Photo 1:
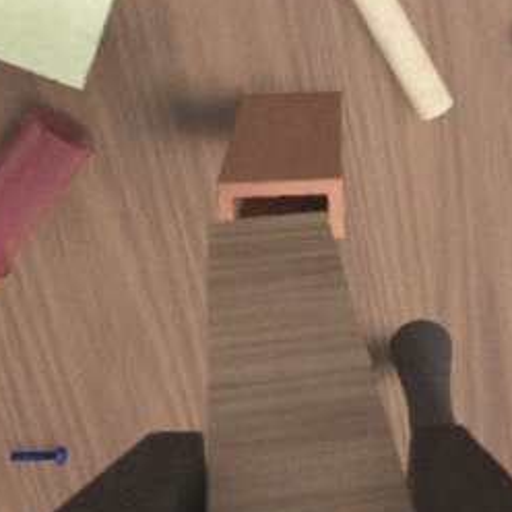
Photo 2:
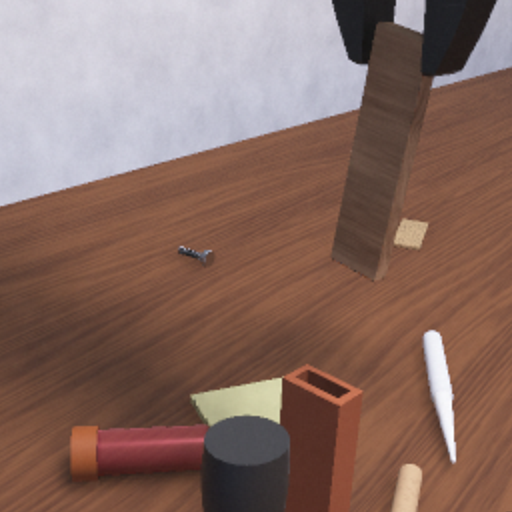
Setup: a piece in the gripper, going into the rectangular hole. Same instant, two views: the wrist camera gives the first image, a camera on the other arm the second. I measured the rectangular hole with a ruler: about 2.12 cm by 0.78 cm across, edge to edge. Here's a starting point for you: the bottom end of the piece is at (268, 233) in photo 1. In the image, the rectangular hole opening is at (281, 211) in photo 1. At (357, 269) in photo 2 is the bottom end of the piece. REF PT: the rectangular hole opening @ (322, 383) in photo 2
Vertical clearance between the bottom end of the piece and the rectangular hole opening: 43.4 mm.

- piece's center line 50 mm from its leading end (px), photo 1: (290, 380)
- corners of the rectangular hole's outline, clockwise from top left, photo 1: (231, 197), (328, 193), (330, 226), (234, 230)
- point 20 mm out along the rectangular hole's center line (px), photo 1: (275, 248)
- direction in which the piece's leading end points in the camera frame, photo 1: [-0.20, -0.33, 0.92]
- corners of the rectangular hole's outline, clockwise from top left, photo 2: (294, 376), (307, 369), (351, 390), (338, 398)
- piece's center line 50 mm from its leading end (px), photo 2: (386, 138)
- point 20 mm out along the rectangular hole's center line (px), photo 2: (327, 336)
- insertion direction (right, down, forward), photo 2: [-0.12, 0.89, 0.44]
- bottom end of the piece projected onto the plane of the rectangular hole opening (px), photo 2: (346, 371)
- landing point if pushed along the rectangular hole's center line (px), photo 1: (281, 154)
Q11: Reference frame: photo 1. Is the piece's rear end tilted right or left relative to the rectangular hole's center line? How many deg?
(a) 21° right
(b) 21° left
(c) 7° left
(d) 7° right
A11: d
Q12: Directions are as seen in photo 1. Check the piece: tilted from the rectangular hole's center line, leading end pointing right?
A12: no
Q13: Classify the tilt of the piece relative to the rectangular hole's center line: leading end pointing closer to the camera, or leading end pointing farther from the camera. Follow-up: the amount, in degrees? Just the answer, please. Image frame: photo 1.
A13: farther, 1°
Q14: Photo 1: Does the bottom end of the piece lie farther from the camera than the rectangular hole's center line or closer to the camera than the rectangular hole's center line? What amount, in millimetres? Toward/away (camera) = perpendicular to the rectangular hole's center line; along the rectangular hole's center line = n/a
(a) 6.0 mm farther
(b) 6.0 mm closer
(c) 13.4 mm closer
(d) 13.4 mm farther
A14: c
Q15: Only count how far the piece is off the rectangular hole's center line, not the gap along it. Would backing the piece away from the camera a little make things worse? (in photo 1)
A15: No
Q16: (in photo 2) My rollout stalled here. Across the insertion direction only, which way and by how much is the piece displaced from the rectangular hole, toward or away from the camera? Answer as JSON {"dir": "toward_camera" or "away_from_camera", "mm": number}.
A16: {"dir": "away_from_camera", "mm": 10.3}
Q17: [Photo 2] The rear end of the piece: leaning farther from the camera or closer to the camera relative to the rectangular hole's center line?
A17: closer
